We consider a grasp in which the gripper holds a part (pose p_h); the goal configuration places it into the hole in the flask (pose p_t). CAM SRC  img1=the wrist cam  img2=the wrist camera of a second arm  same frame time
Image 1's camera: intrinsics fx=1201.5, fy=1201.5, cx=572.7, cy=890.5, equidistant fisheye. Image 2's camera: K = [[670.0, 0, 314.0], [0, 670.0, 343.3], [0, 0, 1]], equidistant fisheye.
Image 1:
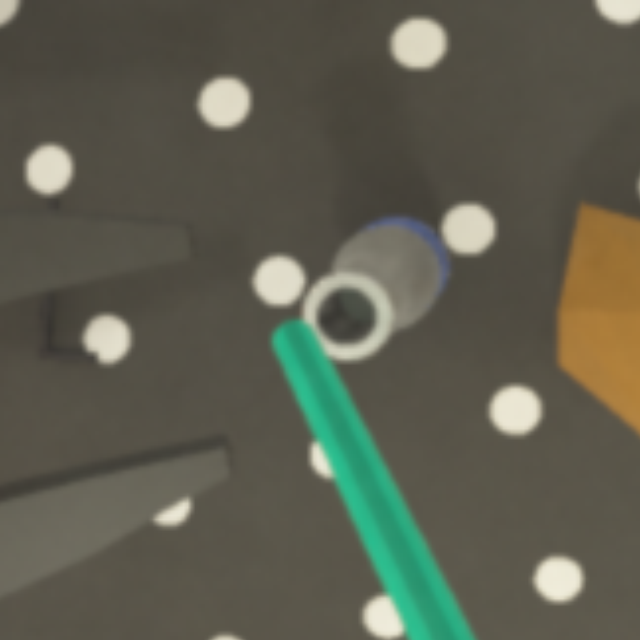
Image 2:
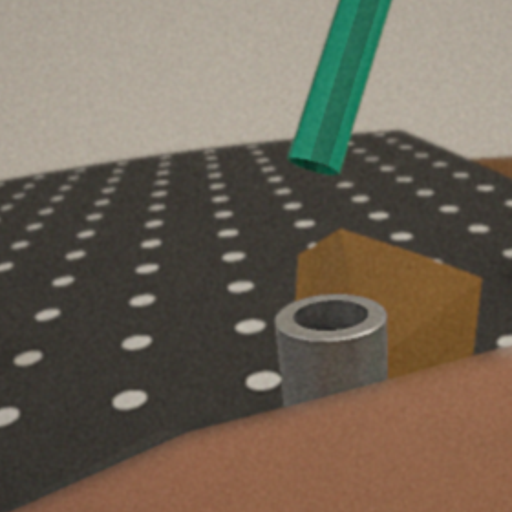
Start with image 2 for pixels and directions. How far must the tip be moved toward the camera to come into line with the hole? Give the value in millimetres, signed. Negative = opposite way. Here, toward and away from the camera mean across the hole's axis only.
-5.4
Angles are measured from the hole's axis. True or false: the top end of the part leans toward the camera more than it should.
False
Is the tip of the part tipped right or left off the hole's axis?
left
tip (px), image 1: [294, 338]
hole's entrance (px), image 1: [346, 316]
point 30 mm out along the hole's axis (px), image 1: [319, 344]
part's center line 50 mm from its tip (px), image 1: [362, 477]
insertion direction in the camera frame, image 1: [0.00, -0.61, 0.79]
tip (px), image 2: [313, 166]
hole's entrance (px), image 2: [330, 314]
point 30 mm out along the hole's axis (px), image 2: [320, 147]
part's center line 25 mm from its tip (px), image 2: [356, 27]
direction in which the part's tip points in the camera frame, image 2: [-0.28, 0.96, 0.05]
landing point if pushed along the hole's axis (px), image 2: [324, 327]
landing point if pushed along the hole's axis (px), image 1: [321, 313]
